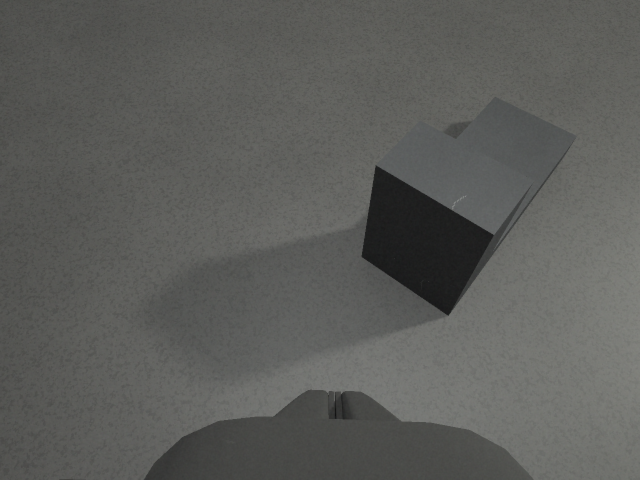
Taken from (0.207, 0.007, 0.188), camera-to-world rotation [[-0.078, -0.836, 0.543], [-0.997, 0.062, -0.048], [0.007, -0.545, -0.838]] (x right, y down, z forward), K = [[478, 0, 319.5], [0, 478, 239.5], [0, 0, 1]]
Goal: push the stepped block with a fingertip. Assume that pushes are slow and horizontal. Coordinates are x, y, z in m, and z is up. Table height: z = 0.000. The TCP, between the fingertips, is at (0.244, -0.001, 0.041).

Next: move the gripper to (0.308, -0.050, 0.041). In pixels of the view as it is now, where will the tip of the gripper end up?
(446, 219)

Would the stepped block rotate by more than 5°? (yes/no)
no

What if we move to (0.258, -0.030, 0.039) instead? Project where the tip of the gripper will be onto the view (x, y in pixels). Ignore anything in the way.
(419, 353)

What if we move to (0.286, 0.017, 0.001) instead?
(277, 328)

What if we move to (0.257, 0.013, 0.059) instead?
(280, 342)
